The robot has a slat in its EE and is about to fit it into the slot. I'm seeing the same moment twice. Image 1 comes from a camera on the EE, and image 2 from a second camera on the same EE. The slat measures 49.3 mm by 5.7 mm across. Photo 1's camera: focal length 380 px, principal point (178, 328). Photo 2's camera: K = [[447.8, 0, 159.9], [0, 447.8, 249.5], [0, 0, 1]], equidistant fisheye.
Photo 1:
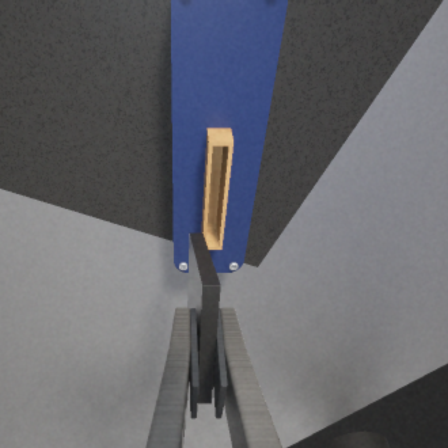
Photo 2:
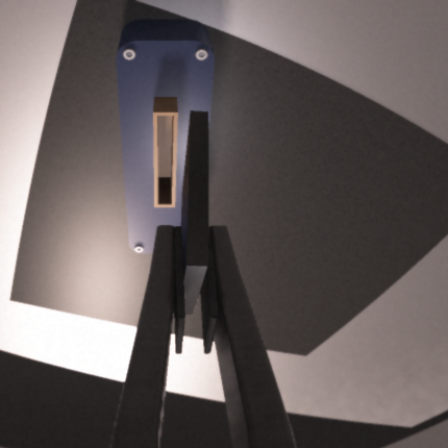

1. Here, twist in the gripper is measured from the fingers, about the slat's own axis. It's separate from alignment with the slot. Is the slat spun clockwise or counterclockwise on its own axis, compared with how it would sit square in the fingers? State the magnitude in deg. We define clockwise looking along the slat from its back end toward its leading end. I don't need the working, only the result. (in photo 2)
clockwise, 0.6 degrees
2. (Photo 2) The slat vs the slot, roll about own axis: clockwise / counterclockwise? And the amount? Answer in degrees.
clockwise, 1.0 degrees
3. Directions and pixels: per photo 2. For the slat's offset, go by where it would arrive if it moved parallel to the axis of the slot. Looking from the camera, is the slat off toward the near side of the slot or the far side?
Near side
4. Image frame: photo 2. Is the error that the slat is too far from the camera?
No
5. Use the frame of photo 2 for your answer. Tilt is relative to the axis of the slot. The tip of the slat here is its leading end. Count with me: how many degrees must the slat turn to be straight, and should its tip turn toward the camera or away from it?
17.3 degrees, away from the camera.
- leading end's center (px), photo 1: (194, 285)
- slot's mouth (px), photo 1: (216, 202)
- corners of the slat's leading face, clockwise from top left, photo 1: (189, 232), (202, 232), (198, 330), (186, 331)
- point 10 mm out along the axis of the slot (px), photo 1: (217, 214)
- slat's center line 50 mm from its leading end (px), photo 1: (207, 348)
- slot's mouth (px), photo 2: (165, 163)
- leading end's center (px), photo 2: (193, 155)
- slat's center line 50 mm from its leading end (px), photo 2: (190, 289)
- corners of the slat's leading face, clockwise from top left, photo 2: (190, 110), (208, 111), (196, 190), (182, 189)
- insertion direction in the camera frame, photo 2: [0.00, -0.76, 0.65]
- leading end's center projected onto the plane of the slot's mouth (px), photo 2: (189, 114)
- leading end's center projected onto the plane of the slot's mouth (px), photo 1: (192, 248)
